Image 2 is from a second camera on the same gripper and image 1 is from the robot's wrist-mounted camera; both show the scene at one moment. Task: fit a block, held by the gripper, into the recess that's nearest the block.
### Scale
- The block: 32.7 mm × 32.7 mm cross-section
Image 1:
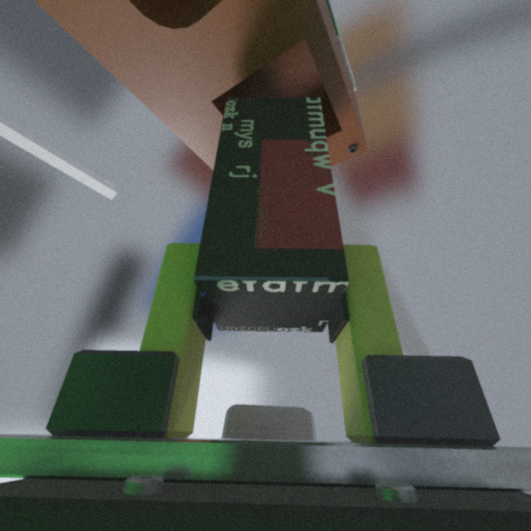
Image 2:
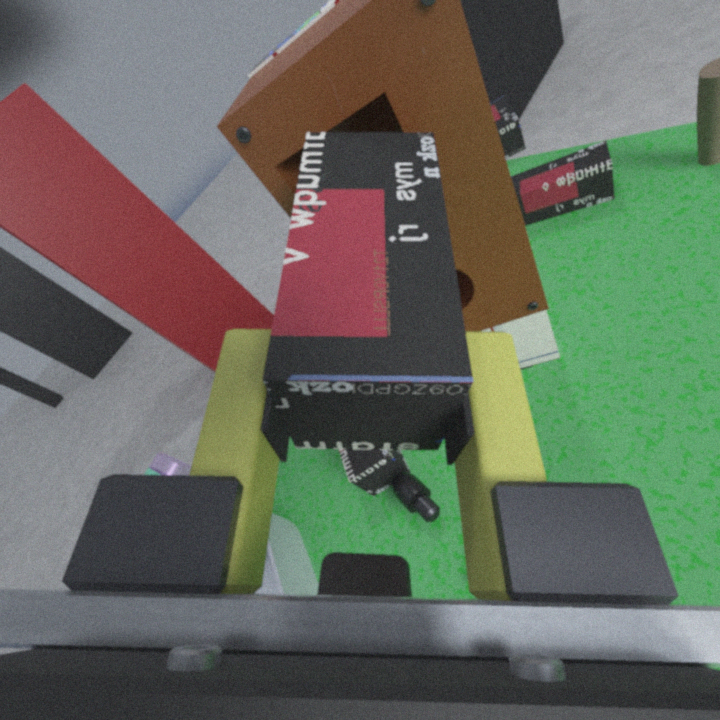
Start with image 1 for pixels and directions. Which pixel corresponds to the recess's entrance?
(280, 116)
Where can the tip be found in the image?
(272, 140)
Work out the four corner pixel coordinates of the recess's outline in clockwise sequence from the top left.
(210, 101), (304, 38), (342, 130), (264, 166)
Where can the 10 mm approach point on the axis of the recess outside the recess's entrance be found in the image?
(280, 134)
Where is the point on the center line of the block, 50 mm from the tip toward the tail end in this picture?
(271, 240)
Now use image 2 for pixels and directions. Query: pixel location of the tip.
(369, 190)
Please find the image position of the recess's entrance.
(360, 189)
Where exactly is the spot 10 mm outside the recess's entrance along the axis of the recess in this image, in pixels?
(358, 206)
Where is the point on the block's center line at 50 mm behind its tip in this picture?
(367, 326)
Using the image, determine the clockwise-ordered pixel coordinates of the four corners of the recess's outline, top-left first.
(273, 167), (385, 91), (440, 210), (342, 258)
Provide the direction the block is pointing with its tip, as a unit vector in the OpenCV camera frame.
[0.02, -0.85, 0.53]
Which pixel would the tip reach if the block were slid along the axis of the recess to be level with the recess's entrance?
(370, 176)
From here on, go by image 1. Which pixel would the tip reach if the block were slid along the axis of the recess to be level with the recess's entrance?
(272, 126)
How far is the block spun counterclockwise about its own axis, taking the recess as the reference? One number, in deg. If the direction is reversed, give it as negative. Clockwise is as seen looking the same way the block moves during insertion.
-31
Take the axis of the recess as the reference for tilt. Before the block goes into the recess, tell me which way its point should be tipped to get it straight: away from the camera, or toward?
Toward
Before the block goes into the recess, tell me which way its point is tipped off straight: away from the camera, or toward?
Away
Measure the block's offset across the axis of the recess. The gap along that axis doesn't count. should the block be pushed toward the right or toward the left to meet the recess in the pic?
toward the right
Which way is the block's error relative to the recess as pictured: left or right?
Left
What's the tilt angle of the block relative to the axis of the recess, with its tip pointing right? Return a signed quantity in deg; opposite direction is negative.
+1
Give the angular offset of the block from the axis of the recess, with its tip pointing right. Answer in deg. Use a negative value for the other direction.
+1
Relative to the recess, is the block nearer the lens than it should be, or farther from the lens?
Farther
